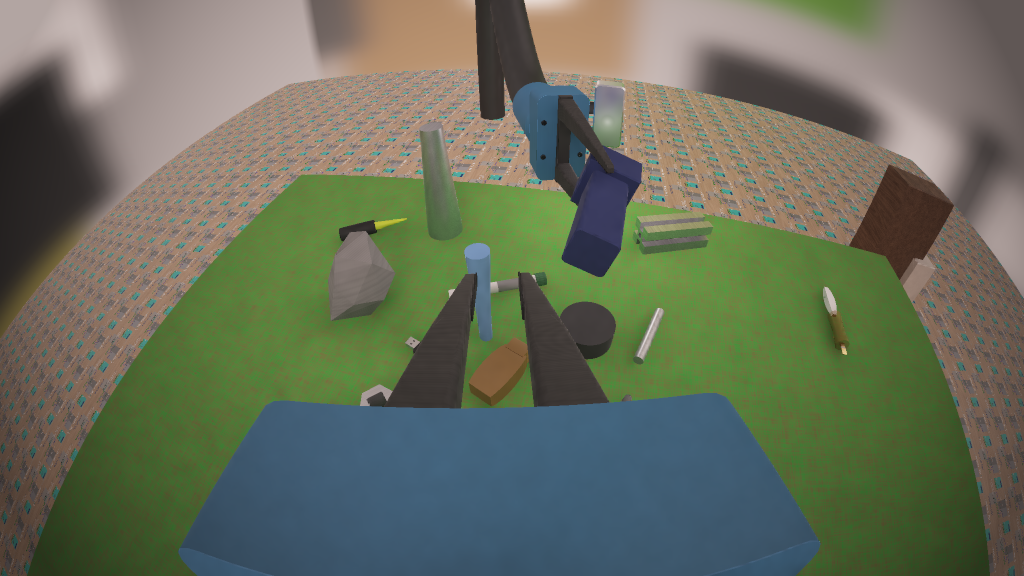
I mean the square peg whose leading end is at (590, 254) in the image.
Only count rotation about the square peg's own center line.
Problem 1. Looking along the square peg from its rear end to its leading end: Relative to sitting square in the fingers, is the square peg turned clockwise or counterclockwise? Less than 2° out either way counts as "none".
Counterclockwise
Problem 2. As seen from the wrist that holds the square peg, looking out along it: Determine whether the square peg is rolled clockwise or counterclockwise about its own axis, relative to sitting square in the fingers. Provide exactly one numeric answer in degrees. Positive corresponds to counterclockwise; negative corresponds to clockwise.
+17.2
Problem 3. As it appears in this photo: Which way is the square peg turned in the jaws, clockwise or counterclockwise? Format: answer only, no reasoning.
Clockwise
